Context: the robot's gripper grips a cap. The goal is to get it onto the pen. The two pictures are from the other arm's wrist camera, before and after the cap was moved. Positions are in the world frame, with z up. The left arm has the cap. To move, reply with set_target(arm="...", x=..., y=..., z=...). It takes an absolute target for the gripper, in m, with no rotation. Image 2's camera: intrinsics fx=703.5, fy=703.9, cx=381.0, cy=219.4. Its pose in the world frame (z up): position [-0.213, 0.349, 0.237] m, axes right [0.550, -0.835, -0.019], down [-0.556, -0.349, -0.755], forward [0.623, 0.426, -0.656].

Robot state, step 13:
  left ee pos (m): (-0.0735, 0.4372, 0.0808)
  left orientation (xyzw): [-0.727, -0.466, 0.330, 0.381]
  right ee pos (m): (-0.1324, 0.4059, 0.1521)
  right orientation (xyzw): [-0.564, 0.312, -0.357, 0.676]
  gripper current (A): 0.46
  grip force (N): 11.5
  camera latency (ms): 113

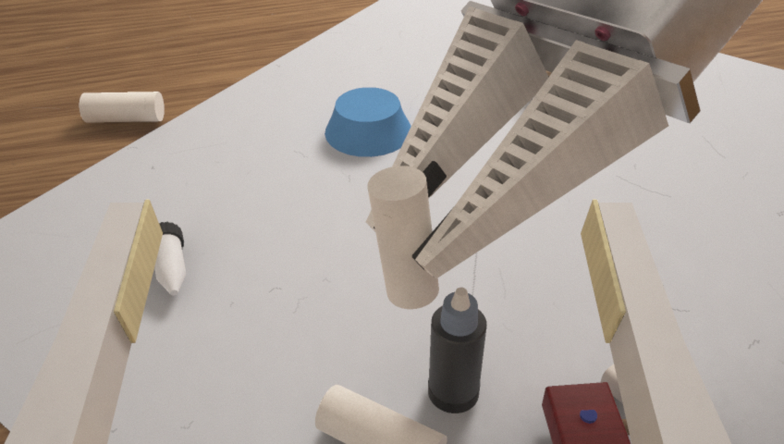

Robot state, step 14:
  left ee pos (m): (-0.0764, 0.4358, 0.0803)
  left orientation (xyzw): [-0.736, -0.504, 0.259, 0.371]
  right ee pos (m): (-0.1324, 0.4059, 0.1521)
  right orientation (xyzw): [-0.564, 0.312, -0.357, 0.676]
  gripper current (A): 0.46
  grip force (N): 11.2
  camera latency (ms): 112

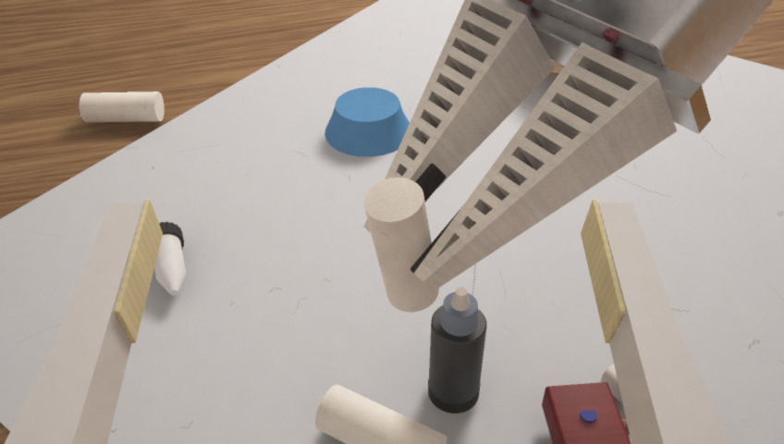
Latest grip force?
11.2 N
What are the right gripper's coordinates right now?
(-0.1324, 0.4059, 0.1521)
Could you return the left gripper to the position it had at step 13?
set_target(arm="left", x=-0.0735, y=0.4372, z=0.0808)
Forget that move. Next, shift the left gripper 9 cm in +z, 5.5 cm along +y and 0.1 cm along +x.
set_target(arm="left", x=-0.0754, y=0.4908, z=0.1703)
